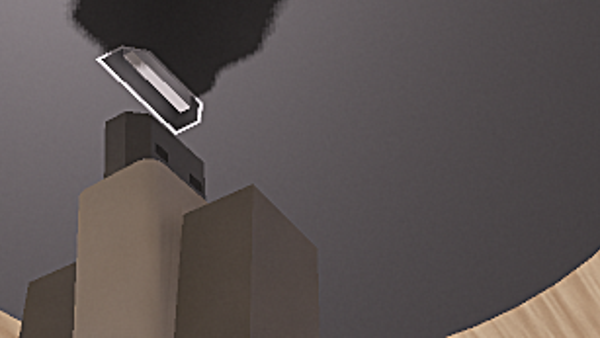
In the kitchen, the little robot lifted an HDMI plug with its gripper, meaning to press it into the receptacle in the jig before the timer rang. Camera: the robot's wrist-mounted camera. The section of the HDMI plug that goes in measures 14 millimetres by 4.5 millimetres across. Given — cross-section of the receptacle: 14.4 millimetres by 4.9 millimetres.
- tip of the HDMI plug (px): (161, 145)
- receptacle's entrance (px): (156, 87)
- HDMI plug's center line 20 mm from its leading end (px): (164, 308)
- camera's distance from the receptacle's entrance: 15.6 cm
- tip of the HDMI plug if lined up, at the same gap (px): (154, 143)
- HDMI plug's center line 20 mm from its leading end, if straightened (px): (154, 308)
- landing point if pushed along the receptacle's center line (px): (163, 89)
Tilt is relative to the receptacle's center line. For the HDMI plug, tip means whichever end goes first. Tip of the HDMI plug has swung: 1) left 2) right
1
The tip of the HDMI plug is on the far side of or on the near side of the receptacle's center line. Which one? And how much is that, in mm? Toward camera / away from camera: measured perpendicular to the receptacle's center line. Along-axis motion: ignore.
0 mm
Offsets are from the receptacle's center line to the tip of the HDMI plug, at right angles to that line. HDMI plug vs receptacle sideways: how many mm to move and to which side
1 mm, left
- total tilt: 3°
